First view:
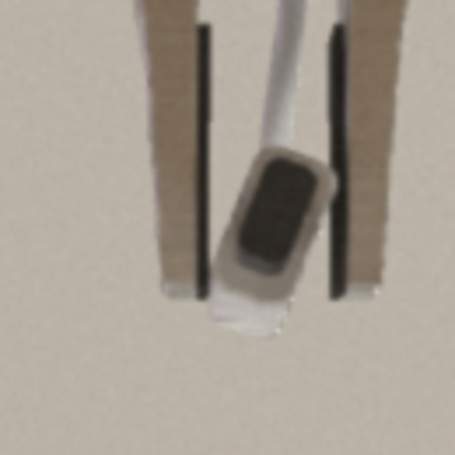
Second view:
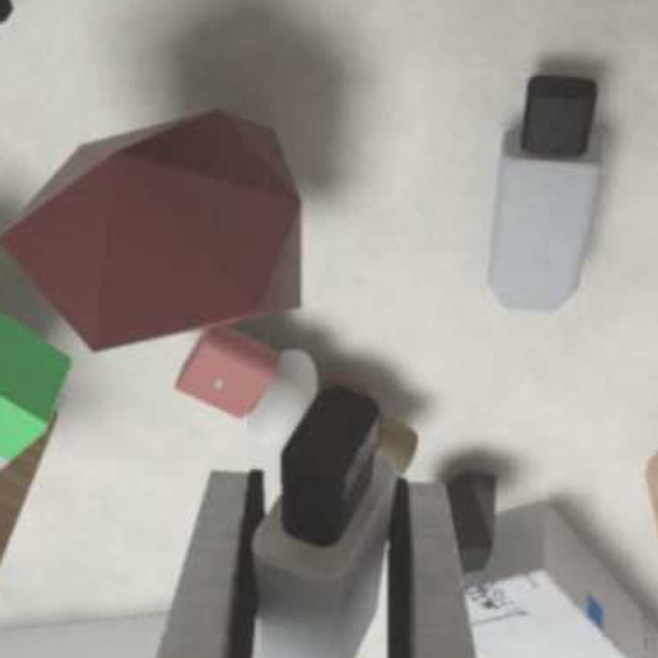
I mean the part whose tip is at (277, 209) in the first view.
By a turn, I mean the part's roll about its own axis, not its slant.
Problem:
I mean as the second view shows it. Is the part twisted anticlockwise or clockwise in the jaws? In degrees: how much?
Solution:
Clockwise, 21.3°
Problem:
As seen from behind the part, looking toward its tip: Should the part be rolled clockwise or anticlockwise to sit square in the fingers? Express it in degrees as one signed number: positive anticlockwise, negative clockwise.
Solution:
-21.3
